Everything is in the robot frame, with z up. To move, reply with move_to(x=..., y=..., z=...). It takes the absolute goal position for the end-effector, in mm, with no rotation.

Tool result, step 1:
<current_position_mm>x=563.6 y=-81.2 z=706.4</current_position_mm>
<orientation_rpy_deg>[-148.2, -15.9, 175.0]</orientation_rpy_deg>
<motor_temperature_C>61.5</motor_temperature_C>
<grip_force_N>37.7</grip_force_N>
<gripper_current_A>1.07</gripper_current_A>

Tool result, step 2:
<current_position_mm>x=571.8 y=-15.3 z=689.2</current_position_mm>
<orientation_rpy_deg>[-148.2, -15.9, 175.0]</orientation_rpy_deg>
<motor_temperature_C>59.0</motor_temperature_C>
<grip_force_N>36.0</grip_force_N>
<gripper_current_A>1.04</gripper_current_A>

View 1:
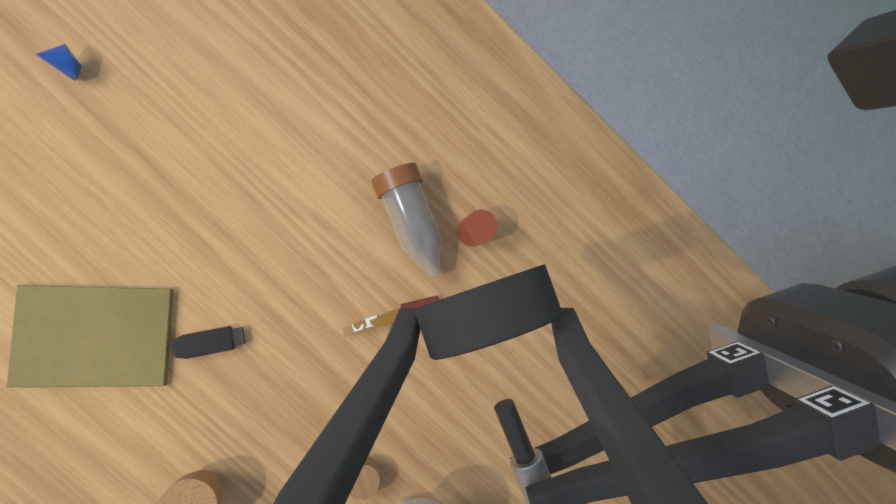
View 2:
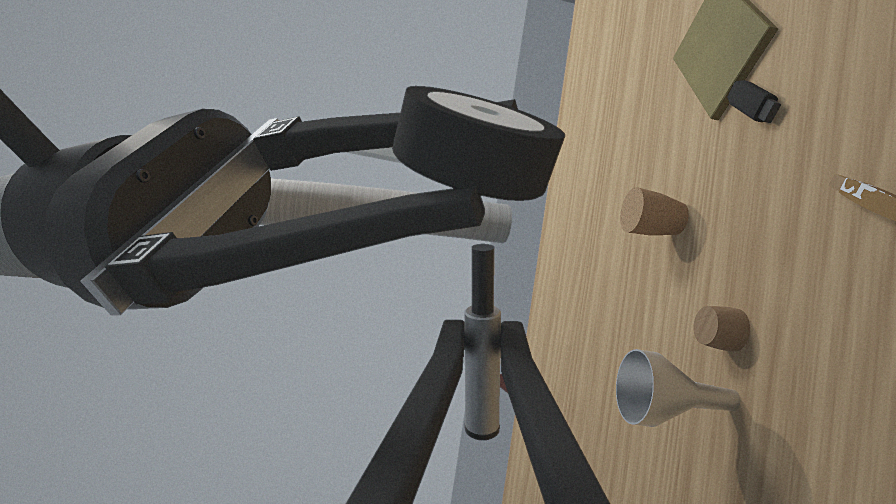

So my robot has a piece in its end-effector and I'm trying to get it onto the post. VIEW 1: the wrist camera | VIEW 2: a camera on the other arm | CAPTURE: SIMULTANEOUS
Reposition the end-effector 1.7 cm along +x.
move_to(x=588.8, y=-15.3, z=689.2)
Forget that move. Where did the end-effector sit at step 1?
x=563.6 y=-81.2 z=706.4
